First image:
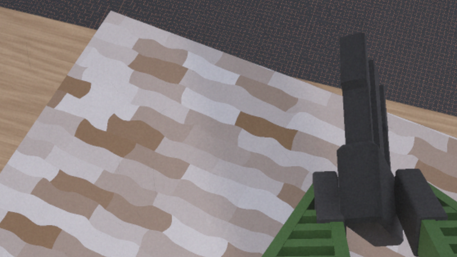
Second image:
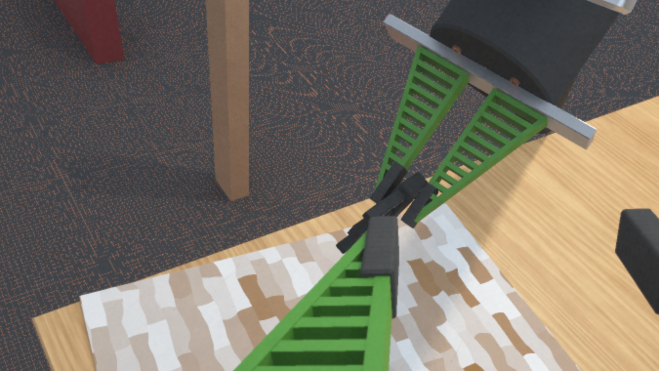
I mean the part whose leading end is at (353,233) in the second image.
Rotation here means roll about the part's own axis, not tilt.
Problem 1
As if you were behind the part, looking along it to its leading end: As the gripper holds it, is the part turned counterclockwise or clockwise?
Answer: counterclockwise
